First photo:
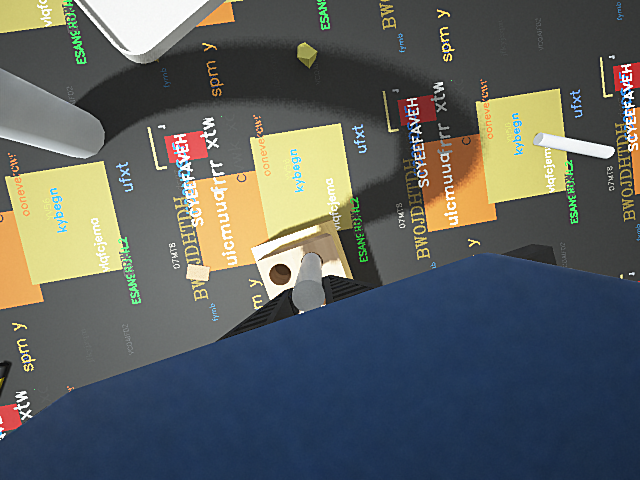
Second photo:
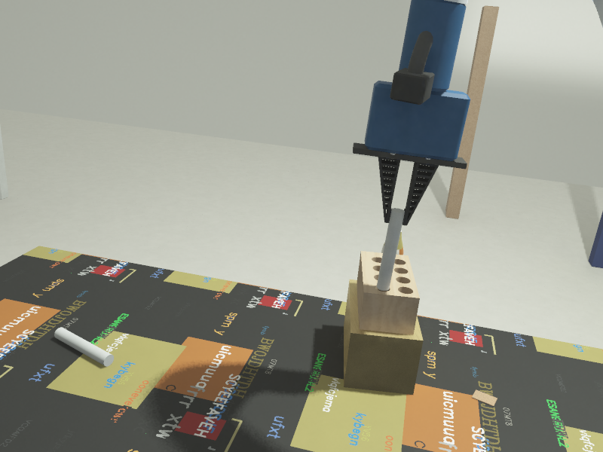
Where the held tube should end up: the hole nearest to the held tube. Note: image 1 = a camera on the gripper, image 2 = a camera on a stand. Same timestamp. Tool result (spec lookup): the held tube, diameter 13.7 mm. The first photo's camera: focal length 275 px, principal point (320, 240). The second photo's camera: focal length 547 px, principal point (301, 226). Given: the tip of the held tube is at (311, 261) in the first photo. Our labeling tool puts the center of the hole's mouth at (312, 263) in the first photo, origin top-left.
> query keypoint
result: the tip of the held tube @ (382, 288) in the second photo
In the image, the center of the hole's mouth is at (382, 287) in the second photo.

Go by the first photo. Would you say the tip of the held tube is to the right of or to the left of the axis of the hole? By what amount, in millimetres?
0.5 mm left
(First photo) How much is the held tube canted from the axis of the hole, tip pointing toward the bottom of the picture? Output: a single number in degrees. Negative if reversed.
-0.9
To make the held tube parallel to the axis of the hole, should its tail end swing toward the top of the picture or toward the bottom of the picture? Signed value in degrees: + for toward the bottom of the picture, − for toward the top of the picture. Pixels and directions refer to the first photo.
-0.9
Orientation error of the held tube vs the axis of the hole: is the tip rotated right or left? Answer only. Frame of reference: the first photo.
Right
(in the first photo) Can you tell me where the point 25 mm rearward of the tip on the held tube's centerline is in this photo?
(310, 268)
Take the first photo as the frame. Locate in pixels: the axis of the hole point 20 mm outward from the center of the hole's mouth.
(312, 267)
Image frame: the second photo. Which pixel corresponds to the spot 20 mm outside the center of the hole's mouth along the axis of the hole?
(385, 271)
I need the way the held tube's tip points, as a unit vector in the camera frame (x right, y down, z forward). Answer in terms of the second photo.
[-0.12, 0.93, 0.35]
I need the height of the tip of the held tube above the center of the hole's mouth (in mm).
0.4
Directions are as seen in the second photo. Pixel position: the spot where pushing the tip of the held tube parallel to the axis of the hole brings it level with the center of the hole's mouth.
(382, 288)
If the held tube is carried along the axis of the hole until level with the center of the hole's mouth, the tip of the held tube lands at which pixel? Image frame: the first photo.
(311, 261)
